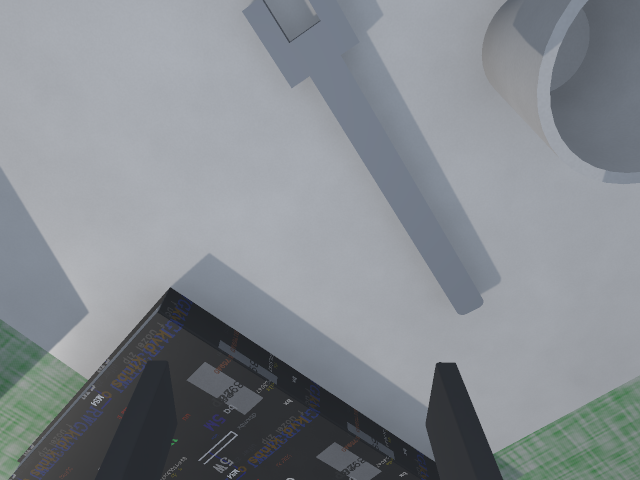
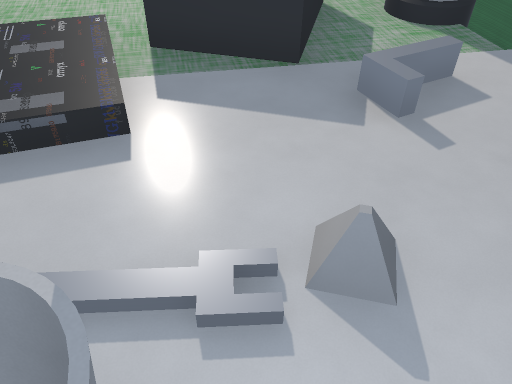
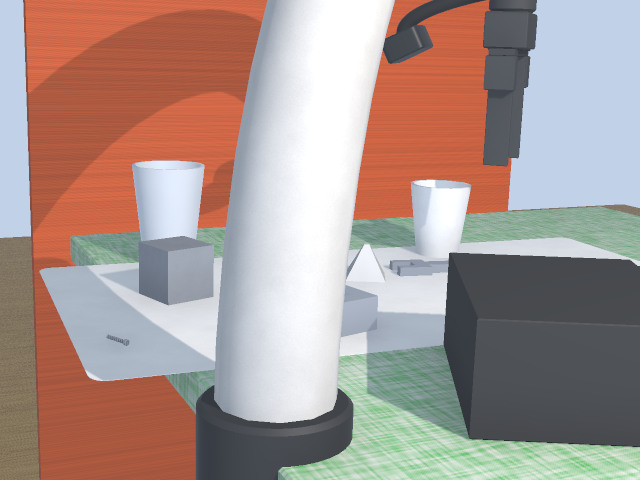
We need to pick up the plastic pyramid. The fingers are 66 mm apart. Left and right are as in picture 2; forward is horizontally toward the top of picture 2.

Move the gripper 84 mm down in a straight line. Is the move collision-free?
Yes.
